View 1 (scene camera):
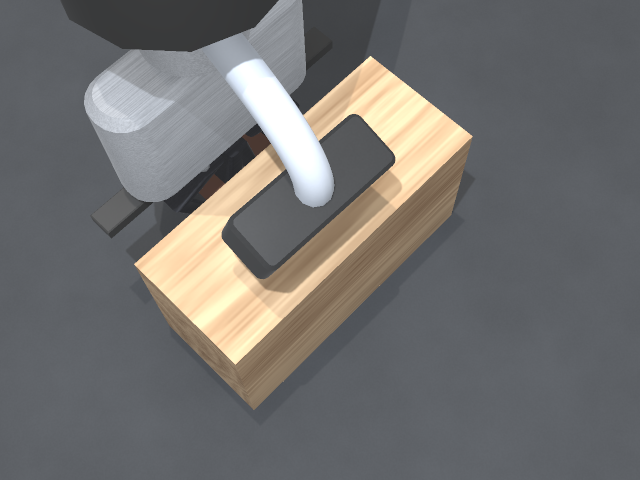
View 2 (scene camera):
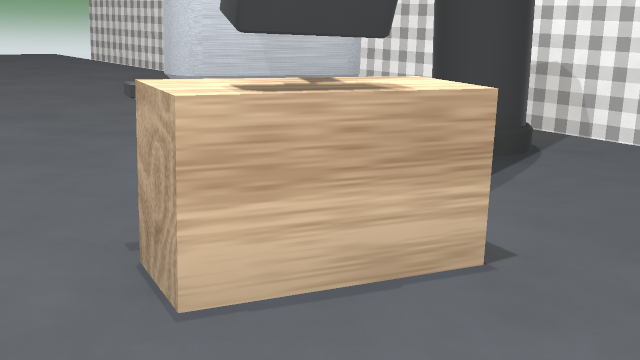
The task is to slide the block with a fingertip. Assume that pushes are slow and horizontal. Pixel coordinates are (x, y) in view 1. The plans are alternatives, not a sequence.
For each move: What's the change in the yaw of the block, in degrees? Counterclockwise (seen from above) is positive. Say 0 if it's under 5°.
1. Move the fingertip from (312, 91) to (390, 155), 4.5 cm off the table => -30
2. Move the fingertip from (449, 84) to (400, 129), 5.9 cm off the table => 0
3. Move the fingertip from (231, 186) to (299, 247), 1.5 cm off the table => 0
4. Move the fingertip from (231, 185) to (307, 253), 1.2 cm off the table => 0
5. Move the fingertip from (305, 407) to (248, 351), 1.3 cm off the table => -17
